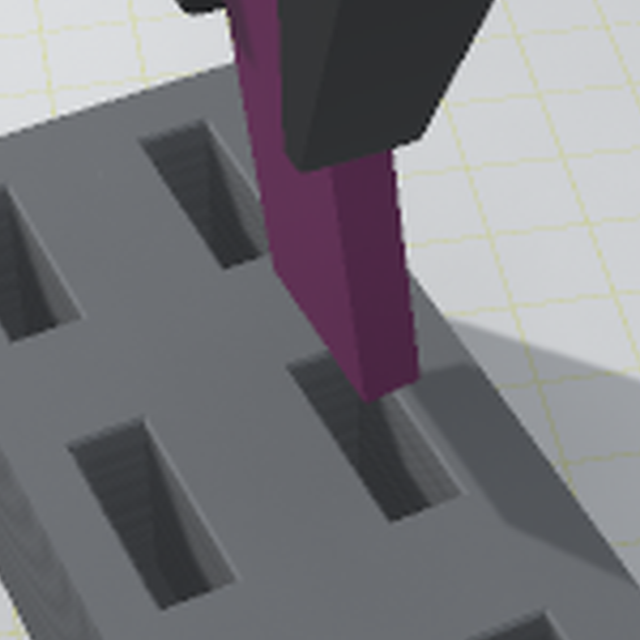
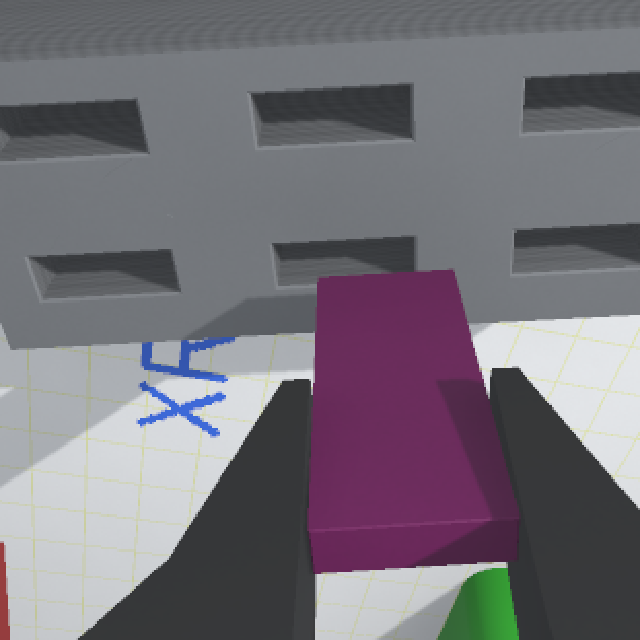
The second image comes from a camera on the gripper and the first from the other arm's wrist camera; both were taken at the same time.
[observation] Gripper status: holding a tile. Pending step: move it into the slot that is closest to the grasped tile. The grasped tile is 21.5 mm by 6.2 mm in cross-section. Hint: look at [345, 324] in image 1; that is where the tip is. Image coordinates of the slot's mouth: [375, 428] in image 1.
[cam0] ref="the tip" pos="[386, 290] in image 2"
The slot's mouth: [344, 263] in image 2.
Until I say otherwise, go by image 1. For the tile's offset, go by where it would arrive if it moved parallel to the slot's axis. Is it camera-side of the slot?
No.

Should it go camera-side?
Yes.

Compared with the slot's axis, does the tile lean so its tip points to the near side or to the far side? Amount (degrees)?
far side, 2.3 degrees

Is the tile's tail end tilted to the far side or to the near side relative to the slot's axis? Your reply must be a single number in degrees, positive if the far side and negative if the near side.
-2.3

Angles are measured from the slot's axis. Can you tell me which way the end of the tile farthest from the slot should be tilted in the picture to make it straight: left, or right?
Right

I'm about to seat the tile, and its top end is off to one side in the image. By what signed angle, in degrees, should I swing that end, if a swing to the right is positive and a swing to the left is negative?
6.1°

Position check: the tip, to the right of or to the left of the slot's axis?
left

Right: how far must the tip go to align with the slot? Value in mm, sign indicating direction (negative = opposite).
3.2
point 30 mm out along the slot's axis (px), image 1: [379, 215]
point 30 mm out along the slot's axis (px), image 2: [345, 373]
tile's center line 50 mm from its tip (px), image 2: [408, 487]
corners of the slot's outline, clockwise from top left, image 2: [271, 245], [413, 238], [414, 280], [277, 287]
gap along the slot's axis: 9.1 mm
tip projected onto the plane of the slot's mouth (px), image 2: [384, 260]
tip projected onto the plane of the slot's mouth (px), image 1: [345, 385]

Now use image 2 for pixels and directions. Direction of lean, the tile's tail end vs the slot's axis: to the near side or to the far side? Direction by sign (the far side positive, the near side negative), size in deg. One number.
-6.5
